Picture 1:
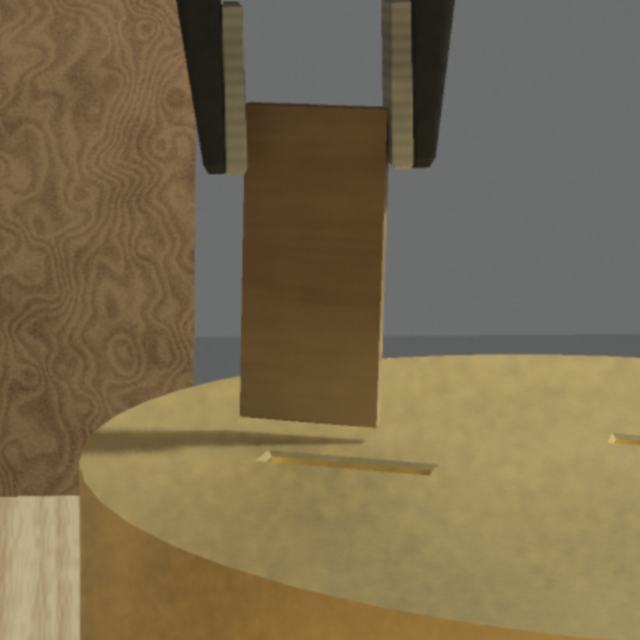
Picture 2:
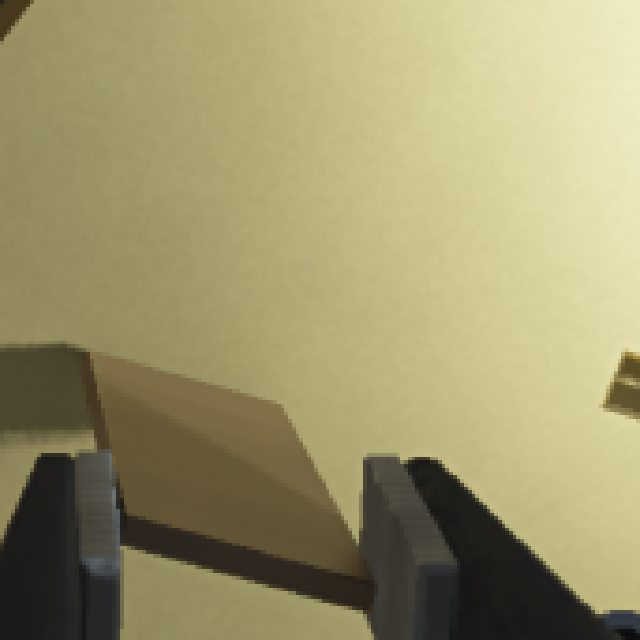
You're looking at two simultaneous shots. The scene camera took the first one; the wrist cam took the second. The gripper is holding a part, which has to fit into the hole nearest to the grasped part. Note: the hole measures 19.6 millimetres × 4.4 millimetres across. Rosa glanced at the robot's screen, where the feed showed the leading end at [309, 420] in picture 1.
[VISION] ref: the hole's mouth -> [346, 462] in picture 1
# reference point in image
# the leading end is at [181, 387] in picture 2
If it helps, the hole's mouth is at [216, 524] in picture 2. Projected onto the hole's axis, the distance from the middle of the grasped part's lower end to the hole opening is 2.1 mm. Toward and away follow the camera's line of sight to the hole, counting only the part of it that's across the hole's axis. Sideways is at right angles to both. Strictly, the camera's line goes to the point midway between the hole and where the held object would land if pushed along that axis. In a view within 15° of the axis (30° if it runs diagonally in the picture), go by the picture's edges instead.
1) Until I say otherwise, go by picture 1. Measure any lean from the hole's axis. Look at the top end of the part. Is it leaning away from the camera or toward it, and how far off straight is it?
Toward the camera, 2 degrees
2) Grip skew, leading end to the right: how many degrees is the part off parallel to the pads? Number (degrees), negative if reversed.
-3
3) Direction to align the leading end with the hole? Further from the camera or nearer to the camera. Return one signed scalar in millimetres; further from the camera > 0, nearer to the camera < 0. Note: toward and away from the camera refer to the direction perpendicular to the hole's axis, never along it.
-12.6
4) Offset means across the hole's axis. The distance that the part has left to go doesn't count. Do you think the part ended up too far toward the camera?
No
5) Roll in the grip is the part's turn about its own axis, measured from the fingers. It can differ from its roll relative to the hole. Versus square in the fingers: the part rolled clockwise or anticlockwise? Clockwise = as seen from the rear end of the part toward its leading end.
Clockwise
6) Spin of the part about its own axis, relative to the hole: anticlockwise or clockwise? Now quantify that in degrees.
Anticlockwise, 2°
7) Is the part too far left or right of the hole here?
left
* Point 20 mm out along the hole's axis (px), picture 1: [350, 294]
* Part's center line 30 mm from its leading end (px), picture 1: [315, 180]
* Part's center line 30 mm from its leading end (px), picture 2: [229, 514]
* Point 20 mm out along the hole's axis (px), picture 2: [248, 611]
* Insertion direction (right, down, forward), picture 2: [-0.03, -0.18, 0.98]
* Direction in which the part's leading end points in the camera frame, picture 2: [-0.03, -0.21, 0.98]
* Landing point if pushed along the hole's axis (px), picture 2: [178, 381]
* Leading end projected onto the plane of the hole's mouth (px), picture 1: [309, 436]
